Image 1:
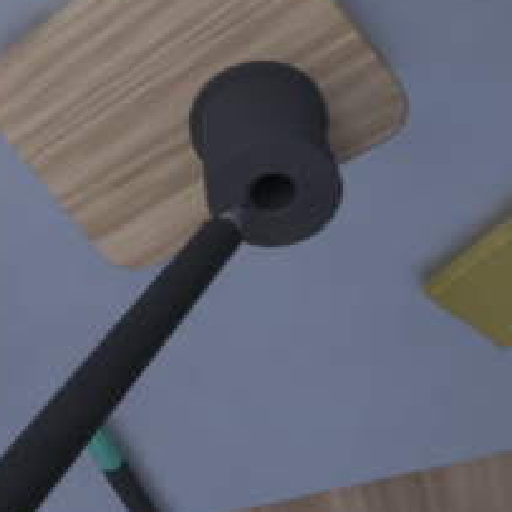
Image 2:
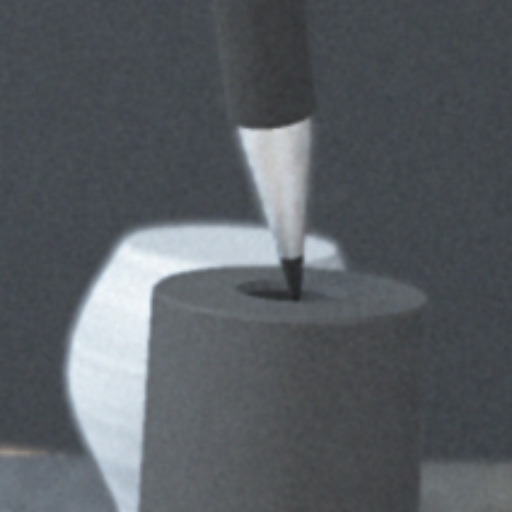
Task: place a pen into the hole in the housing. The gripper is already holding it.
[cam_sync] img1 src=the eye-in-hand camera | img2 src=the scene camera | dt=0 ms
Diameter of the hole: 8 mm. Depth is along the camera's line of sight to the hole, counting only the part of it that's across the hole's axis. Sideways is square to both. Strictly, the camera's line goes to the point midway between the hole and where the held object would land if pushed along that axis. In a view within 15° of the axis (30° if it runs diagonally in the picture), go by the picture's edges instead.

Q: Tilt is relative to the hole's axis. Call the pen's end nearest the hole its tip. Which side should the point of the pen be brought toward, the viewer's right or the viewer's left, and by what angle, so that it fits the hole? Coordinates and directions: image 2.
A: The viewer's left, 9.6°
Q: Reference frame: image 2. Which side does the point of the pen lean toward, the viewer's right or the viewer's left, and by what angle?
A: The viewer's right, 9.6°
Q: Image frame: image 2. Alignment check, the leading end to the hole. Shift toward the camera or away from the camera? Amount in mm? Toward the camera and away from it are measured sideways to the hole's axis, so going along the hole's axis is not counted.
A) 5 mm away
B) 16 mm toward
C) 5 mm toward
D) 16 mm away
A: A
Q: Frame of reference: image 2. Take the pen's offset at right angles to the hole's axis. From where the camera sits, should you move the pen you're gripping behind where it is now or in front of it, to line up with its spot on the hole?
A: Behind
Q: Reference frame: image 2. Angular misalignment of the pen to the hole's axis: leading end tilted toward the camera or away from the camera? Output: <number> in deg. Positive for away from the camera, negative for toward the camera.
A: 16.2
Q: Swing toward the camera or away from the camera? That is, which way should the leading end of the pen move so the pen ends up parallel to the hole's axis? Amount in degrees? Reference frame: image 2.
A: Toward, 16.2°
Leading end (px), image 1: (245, 204)
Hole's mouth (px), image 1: (272, 194)
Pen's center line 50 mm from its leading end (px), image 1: (158, 311)
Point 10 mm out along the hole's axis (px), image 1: (278, 217)
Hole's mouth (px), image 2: (291, 290)
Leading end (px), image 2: (296, 299)
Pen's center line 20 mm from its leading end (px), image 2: (268, 73)
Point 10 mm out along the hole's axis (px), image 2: (298, 170)
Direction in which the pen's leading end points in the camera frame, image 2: [0.10, 0.95, 0.28]
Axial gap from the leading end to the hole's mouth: 0 mm
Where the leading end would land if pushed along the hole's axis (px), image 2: (296, 302)
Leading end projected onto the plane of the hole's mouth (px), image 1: (245, 204)
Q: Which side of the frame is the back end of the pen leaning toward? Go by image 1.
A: Left
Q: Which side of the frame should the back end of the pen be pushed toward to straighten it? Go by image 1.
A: Right
